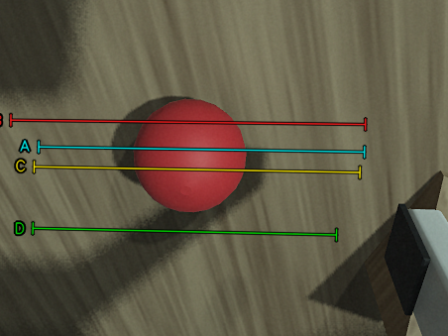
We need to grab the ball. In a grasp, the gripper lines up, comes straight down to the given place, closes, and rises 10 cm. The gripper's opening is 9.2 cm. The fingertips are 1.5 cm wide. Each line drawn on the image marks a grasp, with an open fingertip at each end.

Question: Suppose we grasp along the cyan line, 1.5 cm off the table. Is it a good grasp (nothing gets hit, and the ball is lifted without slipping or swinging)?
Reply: Yes.
